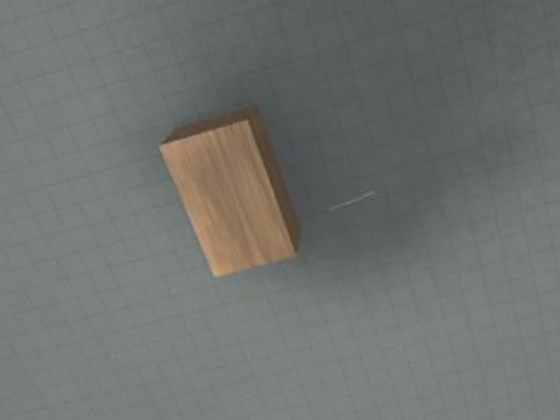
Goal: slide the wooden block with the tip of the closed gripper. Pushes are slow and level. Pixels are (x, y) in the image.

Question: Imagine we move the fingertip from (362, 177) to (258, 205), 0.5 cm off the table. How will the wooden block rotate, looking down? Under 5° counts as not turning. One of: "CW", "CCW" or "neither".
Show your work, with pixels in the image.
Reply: In the image, it goes mostly left.
The center of mass is at (235, 191). Projected to the push's height, it's at (238, 185).
The push's line passes below the center of mass.
Pushing left, below the center of mass, turns it clockwise.
Answer: CW
